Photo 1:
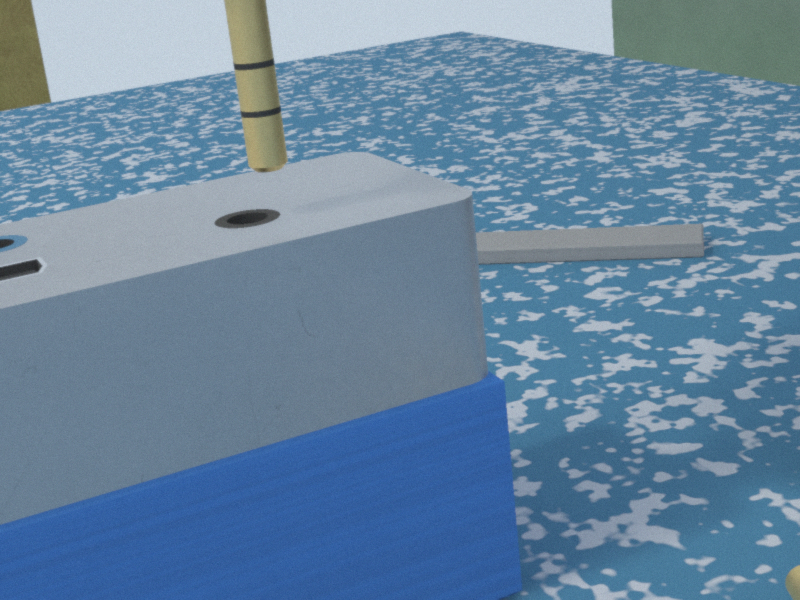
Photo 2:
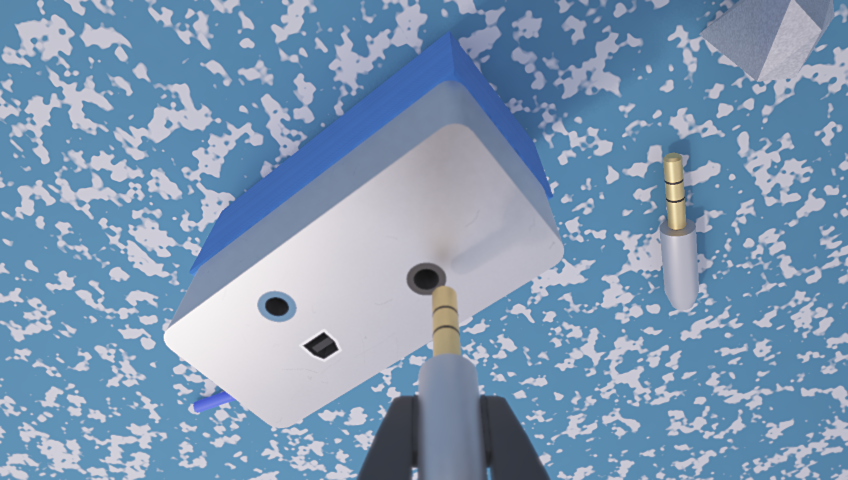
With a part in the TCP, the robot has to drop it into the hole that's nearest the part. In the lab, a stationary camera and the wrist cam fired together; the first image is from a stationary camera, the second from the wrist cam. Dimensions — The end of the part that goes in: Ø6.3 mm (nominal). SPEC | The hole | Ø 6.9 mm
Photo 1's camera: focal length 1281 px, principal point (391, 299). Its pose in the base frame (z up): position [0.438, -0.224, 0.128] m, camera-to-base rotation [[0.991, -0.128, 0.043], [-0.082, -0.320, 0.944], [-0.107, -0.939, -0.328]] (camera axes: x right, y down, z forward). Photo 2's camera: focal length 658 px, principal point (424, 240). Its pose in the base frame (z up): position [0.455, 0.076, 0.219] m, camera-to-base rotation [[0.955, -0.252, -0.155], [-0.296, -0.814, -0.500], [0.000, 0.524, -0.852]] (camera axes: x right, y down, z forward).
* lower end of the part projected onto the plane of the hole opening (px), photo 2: (443, 276)
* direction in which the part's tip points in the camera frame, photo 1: [0.11, 0.94, 0.33]
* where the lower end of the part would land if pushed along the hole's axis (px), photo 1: (275, 215)
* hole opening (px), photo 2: (426, 279)
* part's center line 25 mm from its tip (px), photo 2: (447, 360)
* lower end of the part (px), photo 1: (269, 168)
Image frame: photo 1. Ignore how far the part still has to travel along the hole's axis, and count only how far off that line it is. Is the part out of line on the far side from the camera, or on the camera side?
On the camera side, 0.7 mm.
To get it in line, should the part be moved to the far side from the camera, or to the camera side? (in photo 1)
To the far side from the camera, 0.7 mm.
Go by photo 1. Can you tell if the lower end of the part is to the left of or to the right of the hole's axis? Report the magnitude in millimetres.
4.6 mm right
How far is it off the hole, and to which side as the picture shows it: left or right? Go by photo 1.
4.6 mm to the right
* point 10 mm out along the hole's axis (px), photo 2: (426, 301)
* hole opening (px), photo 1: (247, 218)
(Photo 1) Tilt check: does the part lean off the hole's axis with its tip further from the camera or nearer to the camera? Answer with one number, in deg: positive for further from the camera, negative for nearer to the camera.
0
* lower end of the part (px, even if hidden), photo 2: (444, 293)
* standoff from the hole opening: 7.8 mm
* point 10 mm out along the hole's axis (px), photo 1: (238, 158)
